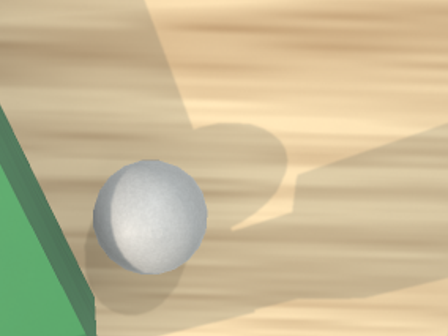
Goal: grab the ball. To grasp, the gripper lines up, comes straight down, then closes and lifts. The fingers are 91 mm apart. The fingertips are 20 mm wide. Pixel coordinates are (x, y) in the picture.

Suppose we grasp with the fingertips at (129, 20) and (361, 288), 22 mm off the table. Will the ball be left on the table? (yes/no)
yes
